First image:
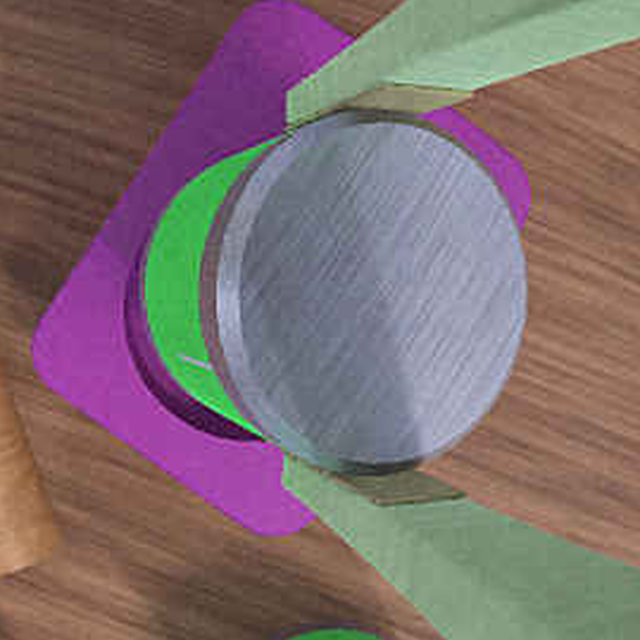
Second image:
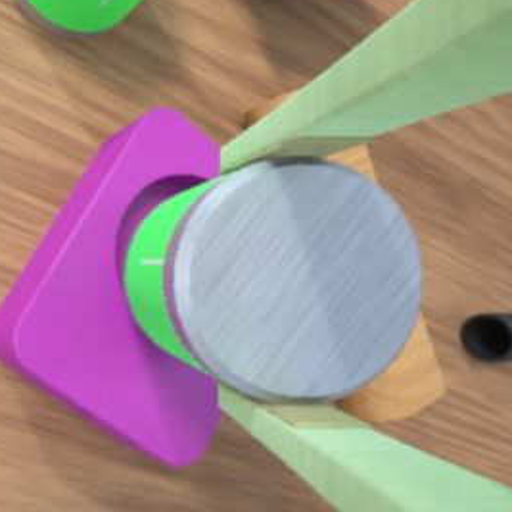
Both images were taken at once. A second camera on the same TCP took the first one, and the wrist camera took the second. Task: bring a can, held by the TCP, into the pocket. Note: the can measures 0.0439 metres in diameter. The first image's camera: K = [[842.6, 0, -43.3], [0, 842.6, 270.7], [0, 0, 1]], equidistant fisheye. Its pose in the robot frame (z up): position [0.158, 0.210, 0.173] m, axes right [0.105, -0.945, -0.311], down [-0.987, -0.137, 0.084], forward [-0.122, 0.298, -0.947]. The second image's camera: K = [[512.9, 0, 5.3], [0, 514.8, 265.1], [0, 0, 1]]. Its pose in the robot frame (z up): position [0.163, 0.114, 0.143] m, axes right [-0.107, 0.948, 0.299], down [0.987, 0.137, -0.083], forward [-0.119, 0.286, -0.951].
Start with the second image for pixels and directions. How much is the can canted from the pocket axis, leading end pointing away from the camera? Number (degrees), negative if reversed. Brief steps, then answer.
If it were straight, the can would be seen about 39° from end-on
It's seen about 21° from end-on
Its tail end leans 39 - 21 = 18° closer to the camera, so its leading end points farther from the camera
=> 18
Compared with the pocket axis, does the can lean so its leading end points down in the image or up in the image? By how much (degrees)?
3° up
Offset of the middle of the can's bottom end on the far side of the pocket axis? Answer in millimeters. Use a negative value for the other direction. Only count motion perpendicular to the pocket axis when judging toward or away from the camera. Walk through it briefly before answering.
Leading end at [203, 275], pocket at [190, 257]
Gap along the axis ≈ 6.4 mm
Pushed straight in, it lands at [188, 277]
Its miss has a component of 5.3 px closer to the camera
Scale that way ≈ 3.07 px/mm
Offset = 5.3 / 3.07 = 1.7 mm
=> -1.7
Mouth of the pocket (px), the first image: [254, 312]
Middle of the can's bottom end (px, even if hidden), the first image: [262, 286]
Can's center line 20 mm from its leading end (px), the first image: [309, 289]
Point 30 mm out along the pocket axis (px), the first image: [260, 341]
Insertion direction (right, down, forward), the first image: [0.31, -0.08, 0.95]
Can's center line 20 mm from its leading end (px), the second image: [238, 277]
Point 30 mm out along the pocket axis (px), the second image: [278, 244]
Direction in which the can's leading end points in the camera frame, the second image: [0.01, 0.00, 1.00]
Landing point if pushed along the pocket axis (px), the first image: [260, 282]
